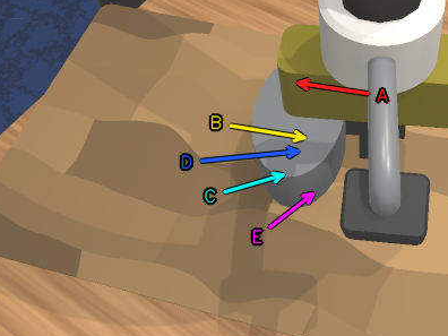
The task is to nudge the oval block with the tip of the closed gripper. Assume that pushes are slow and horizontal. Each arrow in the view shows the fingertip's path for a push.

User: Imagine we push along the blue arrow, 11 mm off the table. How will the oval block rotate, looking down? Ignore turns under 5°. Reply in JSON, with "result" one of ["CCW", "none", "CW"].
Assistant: {"result": "CCW"}
